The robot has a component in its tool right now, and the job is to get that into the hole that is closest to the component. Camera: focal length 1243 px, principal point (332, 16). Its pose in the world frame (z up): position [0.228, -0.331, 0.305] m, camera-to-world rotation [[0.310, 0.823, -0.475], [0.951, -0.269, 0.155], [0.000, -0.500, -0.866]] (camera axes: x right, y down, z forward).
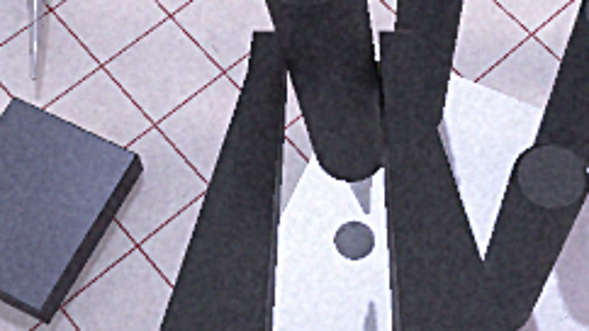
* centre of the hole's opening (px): (354, 240)
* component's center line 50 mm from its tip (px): (346, 123)
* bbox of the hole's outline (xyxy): [333, 220, 375, 260]
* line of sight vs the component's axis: 17°
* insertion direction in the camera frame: [0.00, 0.50, 0.87]
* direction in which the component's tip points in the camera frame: [0.09, 0.43, 0.90]
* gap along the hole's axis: 26.1 mm
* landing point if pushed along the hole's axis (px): (364, 254)
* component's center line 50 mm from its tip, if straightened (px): (374, 101)
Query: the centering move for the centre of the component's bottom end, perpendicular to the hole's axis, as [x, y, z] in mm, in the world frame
[-3.7, -1.0, 0.0]
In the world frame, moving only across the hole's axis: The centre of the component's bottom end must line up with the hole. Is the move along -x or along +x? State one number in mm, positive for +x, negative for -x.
-3.7
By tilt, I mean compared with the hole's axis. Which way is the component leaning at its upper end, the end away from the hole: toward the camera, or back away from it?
Toward the camera
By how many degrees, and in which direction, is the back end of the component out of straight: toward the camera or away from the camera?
5°, toward the camera
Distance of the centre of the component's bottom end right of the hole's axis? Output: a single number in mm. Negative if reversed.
2.3
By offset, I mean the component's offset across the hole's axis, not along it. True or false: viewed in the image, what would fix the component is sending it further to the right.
False
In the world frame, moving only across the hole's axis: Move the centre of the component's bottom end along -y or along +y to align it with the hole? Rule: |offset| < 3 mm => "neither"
neither
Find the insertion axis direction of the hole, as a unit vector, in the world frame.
[0.00, 0.00, -1.00]
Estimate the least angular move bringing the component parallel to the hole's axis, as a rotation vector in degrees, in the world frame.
[-6, -3, 0]
